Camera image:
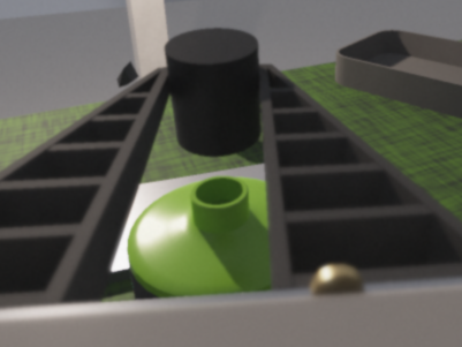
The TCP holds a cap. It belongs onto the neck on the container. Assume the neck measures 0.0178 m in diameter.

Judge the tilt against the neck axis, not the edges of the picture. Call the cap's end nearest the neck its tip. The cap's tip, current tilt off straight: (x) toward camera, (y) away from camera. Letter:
y
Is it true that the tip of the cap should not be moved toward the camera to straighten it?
No
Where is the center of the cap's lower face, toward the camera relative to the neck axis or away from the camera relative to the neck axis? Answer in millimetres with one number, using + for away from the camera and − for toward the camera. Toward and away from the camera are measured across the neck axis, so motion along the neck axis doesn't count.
-11
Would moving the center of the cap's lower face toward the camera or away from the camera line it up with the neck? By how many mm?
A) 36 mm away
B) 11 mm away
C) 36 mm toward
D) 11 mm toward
B
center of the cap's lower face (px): [219, 133]
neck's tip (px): [219, 190]
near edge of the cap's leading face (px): [221, 157]
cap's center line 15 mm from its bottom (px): [215, 82]
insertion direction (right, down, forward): [0.00, 0.91, 0.41]
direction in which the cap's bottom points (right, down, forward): [0.00, 0.87, 0.49]
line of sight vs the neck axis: 56°
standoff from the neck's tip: 25 mm
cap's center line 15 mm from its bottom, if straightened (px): [215, 80]
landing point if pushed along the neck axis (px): [225, 211]
